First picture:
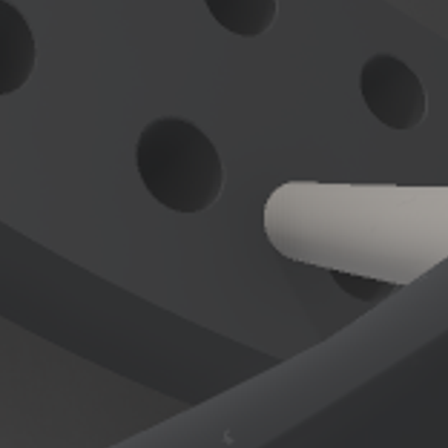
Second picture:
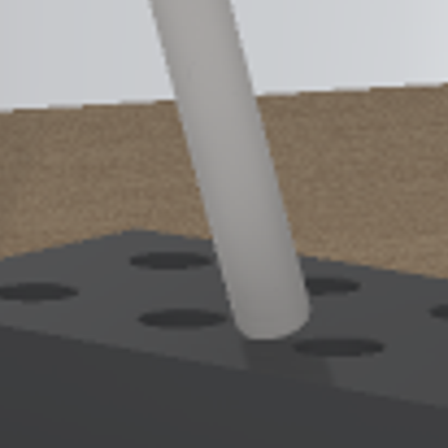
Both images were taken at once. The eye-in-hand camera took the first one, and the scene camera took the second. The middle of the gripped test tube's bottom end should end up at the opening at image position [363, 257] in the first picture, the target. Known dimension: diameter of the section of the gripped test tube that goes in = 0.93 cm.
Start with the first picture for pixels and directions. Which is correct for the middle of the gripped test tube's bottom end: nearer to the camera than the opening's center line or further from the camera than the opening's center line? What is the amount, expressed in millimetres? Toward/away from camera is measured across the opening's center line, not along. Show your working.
The first picture: tip at [297, 221], opening at [363, 257]
The second picture: tip at [275, 322], opening at [339, 346]
Let g be the gap along the axis, d the offset away from the first picture's camera, and s the offset downward in the first picture
s ≈ -7.5 mm
In the first picture it looks -5.4 mm out along the axis: 0.56 g + 0.83 d + 0.04 s = -5.4
In the second picture it looks 2.9 mm out along the axis: 0.98 g + 0.03 d - 0.21 s = 2.9
Solving: g = 1.6 mm, d = -7.2 mm
Answer: Nearer, 7.2 mm

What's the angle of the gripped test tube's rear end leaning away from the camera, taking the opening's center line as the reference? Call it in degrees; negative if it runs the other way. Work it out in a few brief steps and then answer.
Tip at [297, 221]
30 mm back along its center line: [405, 235]
If it were straight, that would be at [428, 140]
The difference has a component of 57.1 px nearer to the camera
At about 7.79 px/mm, that's 57.1 / 7.79 = 7.3 mm
Its rear end leans asin(7.3 / 30) = 14° that way, so its tip points further from the camera
Answer: -14

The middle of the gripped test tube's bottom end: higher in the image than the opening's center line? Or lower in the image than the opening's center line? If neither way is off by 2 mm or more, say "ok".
Higher

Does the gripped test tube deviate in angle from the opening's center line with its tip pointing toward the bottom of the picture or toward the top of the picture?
Up
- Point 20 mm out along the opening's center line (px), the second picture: [338, 183]
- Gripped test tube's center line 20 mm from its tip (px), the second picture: [236, 178]
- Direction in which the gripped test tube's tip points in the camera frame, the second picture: [0.23, 0.86, 0.45]
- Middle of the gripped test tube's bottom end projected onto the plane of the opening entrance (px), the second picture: [275, 335]
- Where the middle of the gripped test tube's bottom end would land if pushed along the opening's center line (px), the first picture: [291, 224]

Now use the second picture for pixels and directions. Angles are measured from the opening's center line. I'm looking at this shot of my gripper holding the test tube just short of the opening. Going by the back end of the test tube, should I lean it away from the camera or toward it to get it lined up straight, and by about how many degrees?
Away from the camera, 15°

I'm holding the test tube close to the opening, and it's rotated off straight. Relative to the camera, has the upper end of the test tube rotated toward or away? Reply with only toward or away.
toward
